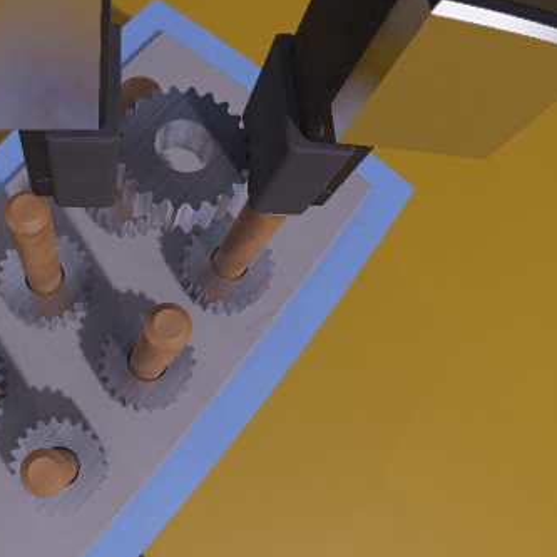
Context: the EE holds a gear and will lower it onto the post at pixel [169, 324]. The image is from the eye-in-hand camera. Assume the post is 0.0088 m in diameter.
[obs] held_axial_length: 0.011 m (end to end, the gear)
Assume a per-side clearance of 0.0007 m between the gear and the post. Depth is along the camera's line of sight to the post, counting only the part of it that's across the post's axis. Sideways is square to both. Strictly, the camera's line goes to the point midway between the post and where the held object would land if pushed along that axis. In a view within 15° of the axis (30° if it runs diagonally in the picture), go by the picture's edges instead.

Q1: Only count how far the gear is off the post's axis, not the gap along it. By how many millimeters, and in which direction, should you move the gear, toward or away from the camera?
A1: 27.3 mm toward the camera

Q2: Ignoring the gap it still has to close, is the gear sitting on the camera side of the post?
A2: No
